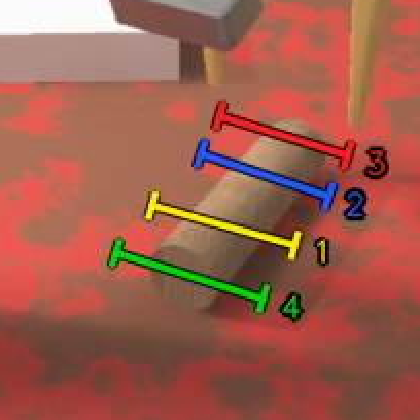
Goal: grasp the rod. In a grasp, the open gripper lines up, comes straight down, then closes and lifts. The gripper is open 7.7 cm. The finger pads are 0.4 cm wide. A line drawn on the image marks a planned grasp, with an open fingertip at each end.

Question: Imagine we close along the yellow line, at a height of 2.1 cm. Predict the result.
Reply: It's held firmly, and lifts cleanly.
